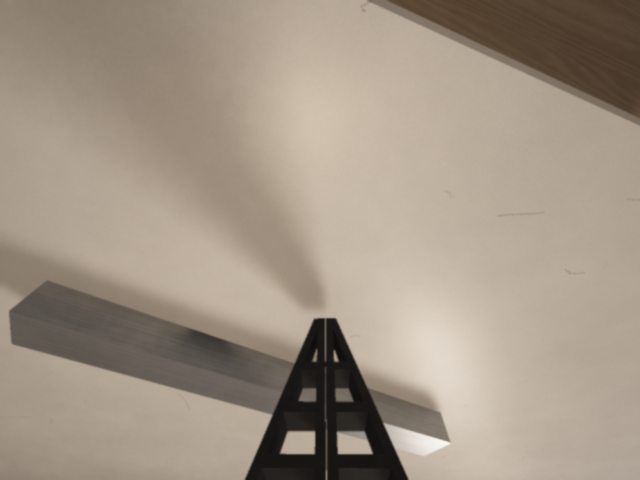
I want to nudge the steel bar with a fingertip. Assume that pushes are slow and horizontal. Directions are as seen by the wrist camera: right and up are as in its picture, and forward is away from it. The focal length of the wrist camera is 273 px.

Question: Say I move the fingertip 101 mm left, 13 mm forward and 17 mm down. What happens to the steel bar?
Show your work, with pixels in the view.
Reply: The push goes from [325, 326] to [131, 352].
In the view, it goes mostly left.
The center of mass is at [273, 385].
The push's line passes above the center of mass.
Pushing left, above the center of mass, turns it counterclockwise.
Answer: It slides, and turns counterclockwise by about 15° (seen from above).
